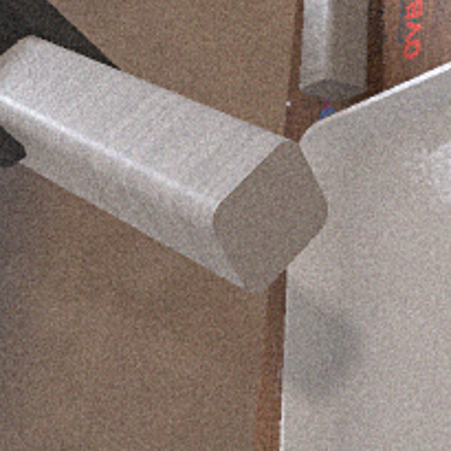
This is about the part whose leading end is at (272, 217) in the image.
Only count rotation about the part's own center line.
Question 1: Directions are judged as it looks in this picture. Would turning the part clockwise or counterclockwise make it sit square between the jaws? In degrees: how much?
Clockwise, 9 degrees
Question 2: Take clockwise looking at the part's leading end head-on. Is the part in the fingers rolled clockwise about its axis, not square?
No
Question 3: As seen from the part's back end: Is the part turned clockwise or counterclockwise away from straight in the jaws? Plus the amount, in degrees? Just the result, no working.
Clockwise, 9 degrees
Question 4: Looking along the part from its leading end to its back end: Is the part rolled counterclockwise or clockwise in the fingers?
Counterclockwise
